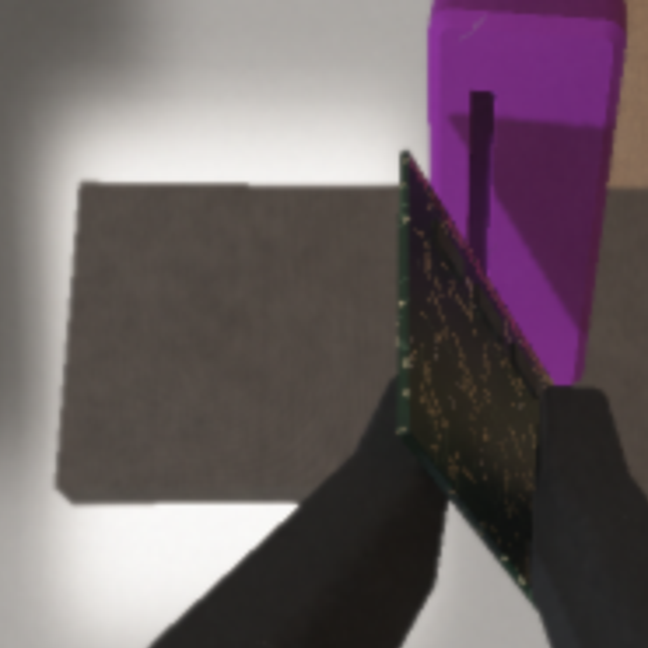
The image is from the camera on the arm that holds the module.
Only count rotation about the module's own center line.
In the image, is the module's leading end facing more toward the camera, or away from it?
away
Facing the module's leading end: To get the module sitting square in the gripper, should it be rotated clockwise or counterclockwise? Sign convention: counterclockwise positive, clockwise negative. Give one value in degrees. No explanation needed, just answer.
28
